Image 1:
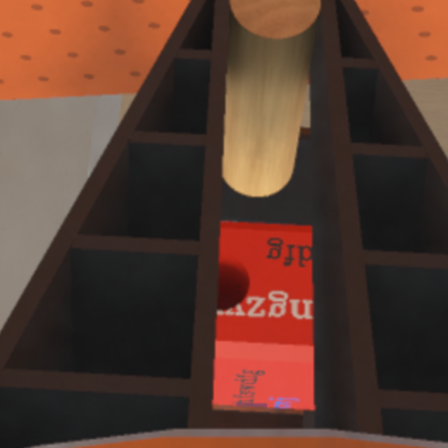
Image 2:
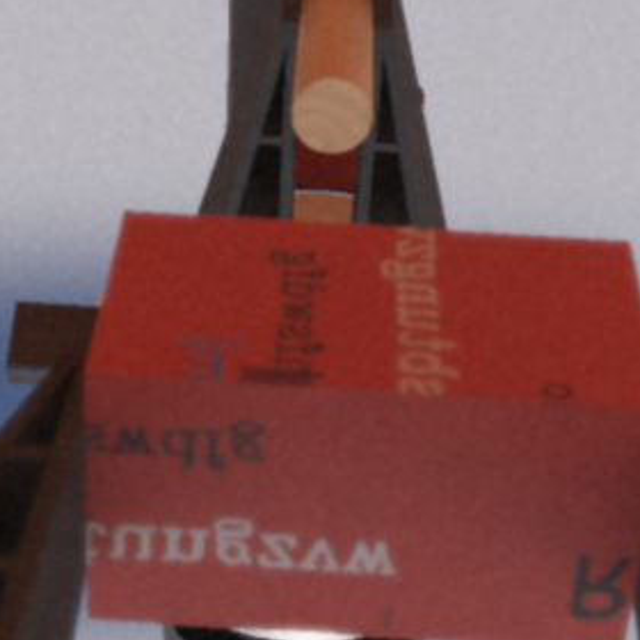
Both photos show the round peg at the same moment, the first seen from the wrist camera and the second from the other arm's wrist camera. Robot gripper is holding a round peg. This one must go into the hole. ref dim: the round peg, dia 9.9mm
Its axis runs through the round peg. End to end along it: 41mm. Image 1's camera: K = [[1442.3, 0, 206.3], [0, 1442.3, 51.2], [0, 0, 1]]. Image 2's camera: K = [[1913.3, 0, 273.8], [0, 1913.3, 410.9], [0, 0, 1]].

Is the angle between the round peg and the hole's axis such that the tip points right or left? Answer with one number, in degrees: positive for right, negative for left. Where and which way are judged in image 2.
0
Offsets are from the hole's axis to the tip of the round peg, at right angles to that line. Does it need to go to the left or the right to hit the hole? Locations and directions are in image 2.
right
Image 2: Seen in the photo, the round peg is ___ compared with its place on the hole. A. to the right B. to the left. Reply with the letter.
B
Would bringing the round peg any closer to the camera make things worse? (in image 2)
No
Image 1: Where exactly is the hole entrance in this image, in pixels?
(219, 282)
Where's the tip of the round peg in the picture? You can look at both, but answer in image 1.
(256, 162)
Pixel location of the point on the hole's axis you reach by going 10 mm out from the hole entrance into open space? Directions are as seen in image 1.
(221, 260)
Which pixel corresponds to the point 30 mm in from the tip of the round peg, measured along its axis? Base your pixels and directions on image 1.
(269, 51)
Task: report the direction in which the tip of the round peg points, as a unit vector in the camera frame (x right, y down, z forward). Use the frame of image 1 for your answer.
[-0.02, 0.49, 0.87]
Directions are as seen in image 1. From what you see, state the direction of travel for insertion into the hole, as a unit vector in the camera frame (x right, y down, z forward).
[-0.02, 0.49, 0.87]
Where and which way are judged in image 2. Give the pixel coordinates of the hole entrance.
(360, 328)
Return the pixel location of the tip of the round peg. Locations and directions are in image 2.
(332, 116)
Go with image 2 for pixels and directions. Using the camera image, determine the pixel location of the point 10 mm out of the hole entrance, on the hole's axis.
(361, 277)
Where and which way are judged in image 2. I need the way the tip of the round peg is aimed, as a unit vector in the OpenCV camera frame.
[-0.05, 0.55, -0.84]
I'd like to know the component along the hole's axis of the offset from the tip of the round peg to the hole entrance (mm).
60.0 mm
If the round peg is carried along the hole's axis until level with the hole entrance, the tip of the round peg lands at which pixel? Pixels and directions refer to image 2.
(319, 376)
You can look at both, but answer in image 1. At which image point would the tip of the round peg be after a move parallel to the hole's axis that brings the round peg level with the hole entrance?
(239, 314)
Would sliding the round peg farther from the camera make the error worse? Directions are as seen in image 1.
No
